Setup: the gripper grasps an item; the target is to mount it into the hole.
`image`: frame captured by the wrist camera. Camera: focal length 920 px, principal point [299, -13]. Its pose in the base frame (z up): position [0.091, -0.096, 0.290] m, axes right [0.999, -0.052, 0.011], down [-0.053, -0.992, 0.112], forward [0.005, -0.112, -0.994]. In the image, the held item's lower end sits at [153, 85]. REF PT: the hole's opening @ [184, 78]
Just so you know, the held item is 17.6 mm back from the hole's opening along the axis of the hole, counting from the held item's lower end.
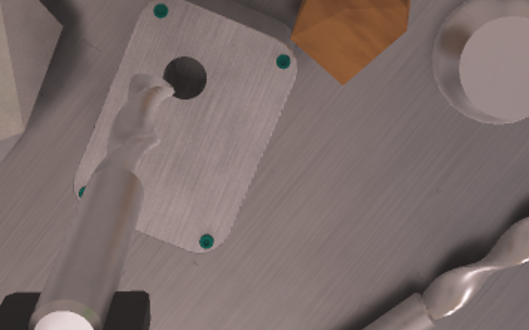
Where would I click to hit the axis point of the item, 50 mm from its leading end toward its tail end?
[123, 168]
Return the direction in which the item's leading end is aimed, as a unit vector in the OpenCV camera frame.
[-0.02, -0.27, 0.96]
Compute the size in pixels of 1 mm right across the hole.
3.3
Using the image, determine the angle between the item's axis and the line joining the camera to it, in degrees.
23.2°
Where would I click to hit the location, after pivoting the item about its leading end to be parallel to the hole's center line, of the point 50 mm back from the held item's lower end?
[120, 133]
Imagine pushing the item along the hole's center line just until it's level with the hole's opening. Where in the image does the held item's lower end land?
[161, 72]
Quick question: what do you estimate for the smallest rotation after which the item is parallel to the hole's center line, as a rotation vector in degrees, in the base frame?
[-9, 0, 0]
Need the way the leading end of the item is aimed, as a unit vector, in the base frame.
[0.00, 0.16, -0.99]
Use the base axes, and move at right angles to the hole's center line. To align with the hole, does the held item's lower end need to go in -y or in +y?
-y
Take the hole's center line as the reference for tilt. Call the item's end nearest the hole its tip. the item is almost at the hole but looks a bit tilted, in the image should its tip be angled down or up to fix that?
its tip should be angled down.
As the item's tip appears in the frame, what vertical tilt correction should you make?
Tip tilted down
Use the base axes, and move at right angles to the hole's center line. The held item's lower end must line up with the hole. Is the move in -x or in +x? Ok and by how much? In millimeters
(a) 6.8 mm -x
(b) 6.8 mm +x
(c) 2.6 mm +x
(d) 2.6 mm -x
b
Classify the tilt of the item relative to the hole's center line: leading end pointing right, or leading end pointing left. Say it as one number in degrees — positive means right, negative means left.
-0.6
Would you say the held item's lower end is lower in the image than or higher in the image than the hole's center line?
Higher
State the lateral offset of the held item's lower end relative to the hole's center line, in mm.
7.1 mm
